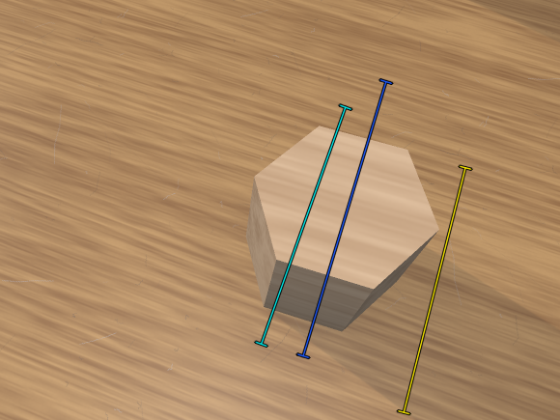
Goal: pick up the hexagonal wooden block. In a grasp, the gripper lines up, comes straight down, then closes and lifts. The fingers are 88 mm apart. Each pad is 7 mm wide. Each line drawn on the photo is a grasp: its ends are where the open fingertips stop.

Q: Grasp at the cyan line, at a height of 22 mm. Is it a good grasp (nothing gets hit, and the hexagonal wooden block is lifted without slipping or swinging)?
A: Yes.
